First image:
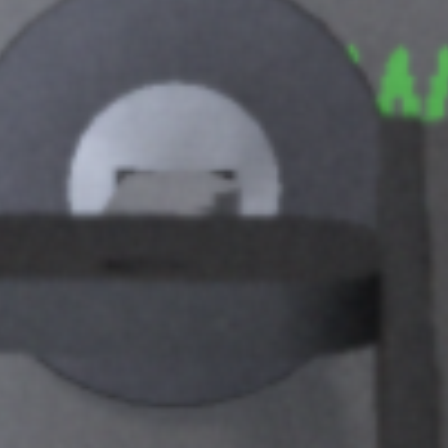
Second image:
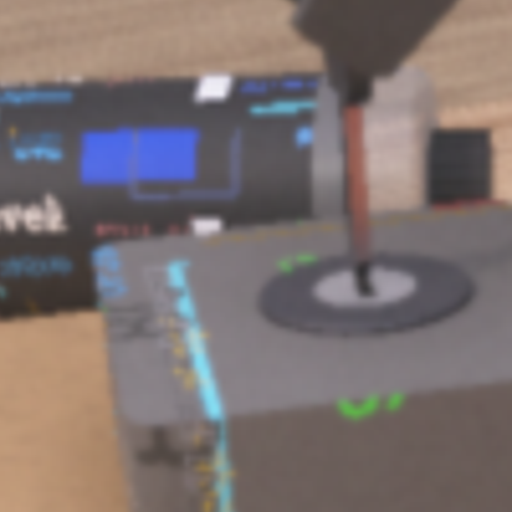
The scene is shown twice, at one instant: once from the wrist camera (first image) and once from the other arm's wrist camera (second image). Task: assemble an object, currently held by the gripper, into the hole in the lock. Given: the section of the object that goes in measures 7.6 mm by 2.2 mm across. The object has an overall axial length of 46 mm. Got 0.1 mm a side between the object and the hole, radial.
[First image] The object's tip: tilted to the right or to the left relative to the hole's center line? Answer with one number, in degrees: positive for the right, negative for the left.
0

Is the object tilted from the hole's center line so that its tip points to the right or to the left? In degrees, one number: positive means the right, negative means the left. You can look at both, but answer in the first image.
0

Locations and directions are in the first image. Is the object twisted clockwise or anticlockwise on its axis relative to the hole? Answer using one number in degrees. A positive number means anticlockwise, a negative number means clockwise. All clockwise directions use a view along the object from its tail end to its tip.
0

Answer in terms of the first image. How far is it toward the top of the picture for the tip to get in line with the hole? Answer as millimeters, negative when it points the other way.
0
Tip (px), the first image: (188, 187)
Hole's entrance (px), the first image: (174, 188)
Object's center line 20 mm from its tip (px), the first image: (170, 231)
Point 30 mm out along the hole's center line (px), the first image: (140, 260)
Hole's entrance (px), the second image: (364, 287)
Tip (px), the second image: (360, 274)
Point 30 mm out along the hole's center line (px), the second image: (349, 67)
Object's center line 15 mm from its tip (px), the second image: (353, 166)
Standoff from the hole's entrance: 2 mm
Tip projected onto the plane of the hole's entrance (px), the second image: (361, 285)
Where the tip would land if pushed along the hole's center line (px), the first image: (189, 184)
